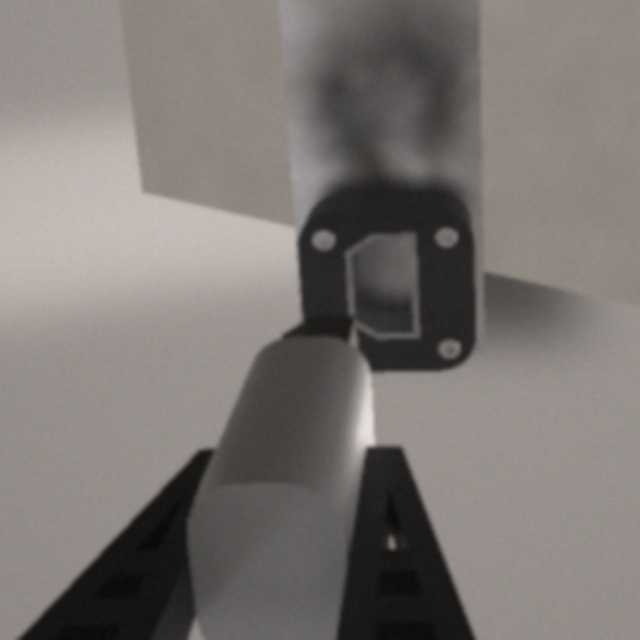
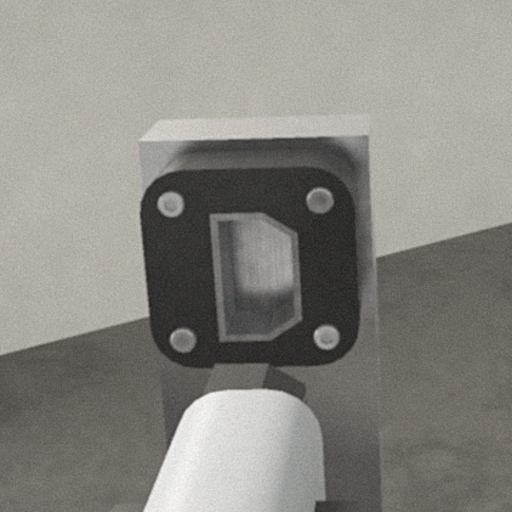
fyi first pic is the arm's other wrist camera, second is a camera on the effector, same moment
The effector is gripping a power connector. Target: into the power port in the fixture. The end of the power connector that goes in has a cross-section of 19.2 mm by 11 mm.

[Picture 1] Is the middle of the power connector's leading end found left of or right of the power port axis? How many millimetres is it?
left, 7.1 mm
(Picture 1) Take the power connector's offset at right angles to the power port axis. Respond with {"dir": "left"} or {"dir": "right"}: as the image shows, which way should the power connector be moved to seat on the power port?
{"dir": "right"}
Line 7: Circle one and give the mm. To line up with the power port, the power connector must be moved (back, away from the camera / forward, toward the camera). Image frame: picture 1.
Back, away from the camera, 2.7 mm
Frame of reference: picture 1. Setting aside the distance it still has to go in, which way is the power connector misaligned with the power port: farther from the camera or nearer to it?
Nearer
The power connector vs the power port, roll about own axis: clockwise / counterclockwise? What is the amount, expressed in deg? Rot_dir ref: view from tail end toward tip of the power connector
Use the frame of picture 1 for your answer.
0°
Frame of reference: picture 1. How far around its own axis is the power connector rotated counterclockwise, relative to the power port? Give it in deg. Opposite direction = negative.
0
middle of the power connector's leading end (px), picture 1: (322, 374)
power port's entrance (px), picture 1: (382, 287)
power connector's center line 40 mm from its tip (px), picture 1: (275, 557)
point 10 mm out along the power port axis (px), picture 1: (379, 308)
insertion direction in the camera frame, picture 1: [0.02, -0.26, 0.97]
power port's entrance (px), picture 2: (257, 277)
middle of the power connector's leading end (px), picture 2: (264, 433)
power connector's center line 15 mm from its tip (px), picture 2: (247, 500)
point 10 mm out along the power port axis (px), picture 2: (248, 301)
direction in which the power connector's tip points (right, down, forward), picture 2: [0.02, -0.26, 0.97]
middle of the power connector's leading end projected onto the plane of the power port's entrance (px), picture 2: (297, 301)
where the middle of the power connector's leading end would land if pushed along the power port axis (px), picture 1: (349, 267)
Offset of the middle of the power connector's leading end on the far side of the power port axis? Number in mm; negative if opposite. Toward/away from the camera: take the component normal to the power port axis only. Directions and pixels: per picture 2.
2.0
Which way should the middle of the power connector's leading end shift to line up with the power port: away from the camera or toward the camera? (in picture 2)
toward
